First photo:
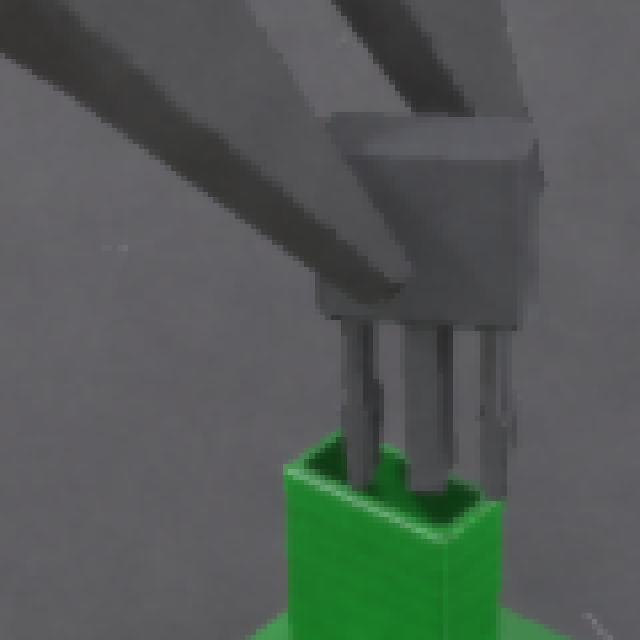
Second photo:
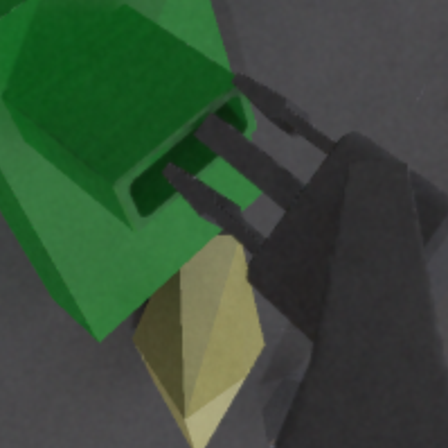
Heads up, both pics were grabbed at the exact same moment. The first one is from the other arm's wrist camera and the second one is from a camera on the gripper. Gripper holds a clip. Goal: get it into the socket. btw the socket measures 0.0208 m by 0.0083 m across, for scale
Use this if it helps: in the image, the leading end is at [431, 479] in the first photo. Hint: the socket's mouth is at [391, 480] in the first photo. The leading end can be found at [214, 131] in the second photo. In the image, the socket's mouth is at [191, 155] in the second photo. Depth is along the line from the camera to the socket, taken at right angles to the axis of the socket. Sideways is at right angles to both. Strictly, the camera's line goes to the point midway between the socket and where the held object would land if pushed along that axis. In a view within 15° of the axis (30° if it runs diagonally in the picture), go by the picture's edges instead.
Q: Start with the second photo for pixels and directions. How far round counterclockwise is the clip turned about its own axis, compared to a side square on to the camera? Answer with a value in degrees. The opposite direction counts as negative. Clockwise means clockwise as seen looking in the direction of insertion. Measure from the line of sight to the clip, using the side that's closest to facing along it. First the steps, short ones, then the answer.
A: Across its leading end, its midline runs from [176, 181] to [251, 81]
Square to the camera, that would run from [173, 180] to [253, 82]
So it's rolled about 4° counterclockwise
So: 4
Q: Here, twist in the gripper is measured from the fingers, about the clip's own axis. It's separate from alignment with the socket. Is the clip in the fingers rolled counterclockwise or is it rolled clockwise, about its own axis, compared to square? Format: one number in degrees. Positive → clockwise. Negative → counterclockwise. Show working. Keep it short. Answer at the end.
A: Across its leading end, its midline runs from [176, 181] to [251, 81]
Square in the fingers, that would run from [162, 163] to [262, 100]
So it's rolled about 31° counterclockwise
So: -31
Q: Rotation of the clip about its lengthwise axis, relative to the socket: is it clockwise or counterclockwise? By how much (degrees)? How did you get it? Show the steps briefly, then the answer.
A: Across its leading end, its midline runs from [176, 181] to [251, 81]
Matched to the socket, that would run from [164, 168] to [261, 95]
So it's rolled about 24° counterclockwise
So: counterclockwise, 24 degrees
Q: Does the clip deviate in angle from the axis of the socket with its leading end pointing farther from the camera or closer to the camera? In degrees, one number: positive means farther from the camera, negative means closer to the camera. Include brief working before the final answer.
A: If it were straight, the clip would be seen about 53° from end-on
It's seen about 49° from end-on
Its tail end leans 53 - 49 = 4° closer to the camera, so its leading end points farther from the camera
So: 4
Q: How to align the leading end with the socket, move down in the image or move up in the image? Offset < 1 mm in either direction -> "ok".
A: down
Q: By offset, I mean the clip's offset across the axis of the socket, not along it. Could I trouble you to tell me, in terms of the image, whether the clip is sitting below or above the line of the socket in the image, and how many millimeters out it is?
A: Above, 4.7 mm
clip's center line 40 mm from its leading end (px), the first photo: [422, 146]
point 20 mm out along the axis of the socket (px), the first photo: [391, 329]
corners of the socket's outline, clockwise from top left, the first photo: [299, 465], [344, 433], [486, 495], [442, 529]
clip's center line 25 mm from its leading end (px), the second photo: [329, 224]
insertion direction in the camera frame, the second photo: [-0.74, -0.40, 0.54]
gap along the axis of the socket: 0.8 mm
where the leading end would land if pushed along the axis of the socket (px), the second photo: [210, 128]
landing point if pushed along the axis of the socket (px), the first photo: [431, 485]
